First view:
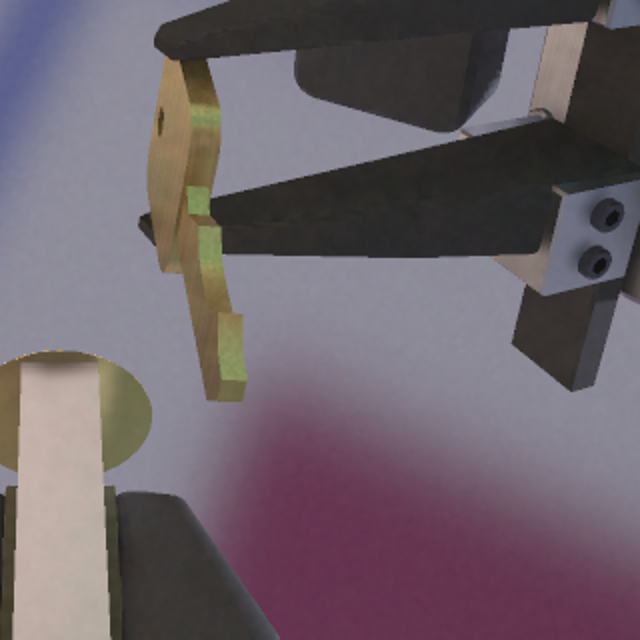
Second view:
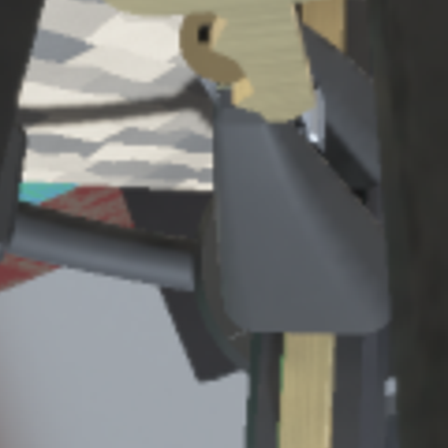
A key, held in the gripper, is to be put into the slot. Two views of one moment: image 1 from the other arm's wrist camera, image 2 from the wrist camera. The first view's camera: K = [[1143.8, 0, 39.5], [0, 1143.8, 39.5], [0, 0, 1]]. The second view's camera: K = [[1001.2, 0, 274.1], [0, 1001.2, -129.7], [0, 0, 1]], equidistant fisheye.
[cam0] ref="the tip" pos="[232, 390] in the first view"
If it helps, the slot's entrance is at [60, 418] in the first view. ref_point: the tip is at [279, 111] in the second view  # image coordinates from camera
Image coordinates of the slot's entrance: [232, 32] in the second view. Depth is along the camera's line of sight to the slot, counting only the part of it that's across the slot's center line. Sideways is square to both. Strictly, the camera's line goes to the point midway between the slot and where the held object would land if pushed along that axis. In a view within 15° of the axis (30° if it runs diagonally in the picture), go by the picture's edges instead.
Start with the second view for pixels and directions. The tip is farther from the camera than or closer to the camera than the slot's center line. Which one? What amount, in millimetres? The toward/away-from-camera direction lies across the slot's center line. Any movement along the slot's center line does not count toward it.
18 mm closer
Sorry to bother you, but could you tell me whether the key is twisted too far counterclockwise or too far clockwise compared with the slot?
Counterclockwise
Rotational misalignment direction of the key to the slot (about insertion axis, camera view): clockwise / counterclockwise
counterclockwise
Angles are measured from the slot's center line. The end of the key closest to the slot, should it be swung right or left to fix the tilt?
It should be swung right.
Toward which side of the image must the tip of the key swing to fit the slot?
Right
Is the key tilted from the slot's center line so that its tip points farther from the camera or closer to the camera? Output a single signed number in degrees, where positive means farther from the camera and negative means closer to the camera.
0
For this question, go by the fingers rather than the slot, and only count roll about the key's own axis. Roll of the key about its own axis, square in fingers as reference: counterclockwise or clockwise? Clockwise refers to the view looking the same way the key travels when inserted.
counterclockwise
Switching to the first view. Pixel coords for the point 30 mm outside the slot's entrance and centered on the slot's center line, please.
[58, 189]
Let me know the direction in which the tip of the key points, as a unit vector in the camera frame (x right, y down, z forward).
[0.01, 0.47, -0.88]
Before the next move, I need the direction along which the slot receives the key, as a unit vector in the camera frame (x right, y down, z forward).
[-0.01, 0.50, -0.87]
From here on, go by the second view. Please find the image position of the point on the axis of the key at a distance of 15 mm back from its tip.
[259, 54]
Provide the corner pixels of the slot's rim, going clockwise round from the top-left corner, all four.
[199, 23], [267, 22], [266, 42], [197, 43]
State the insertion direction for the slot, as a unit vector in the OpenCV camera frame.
[0.17, 0.58, 0.80]
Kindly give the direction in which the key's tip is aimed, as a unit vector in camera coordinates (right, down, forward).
[0.14, 0.60, 0.79]
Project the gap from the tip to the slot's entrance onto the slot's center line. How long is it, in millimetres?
11 mm
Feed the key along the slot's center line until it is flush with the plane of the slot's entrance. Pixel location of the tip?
[294, 144]
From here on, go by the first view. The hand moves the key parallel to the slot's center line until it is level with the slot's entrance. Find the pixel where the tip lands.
[250, 493]
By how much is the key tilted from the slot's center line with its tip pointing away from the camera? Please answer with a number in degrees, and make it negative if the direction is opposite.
-2
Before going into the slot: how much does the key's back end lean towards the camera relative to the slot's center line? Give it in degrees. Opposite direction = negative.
-2
